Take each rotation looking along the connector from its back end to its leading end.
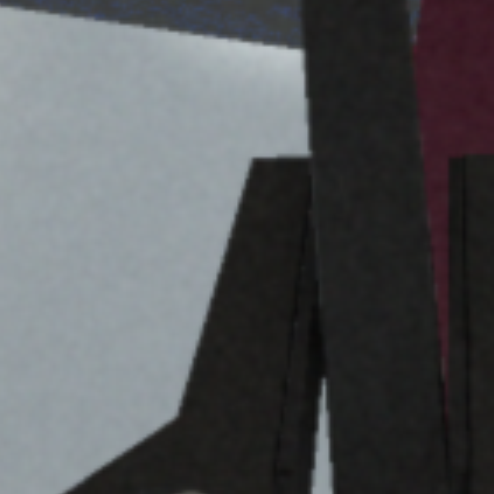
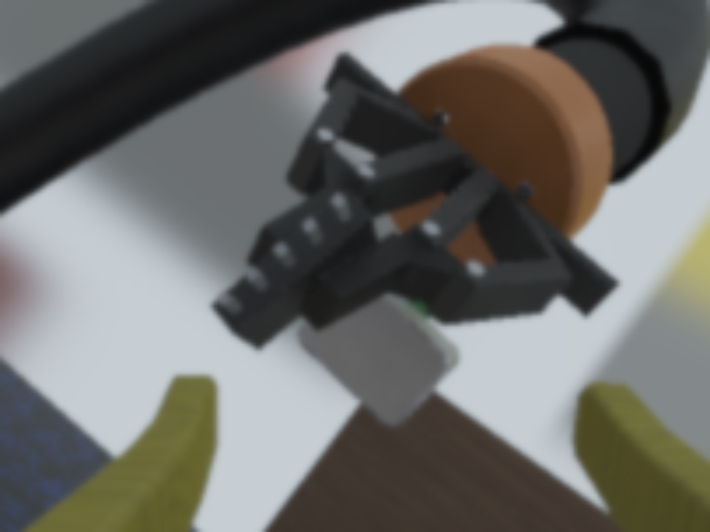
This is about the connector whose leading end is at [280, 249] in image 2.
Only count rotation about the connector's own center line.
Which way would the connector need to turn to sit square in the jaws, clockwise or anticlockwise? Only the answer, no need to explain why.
Clockwise
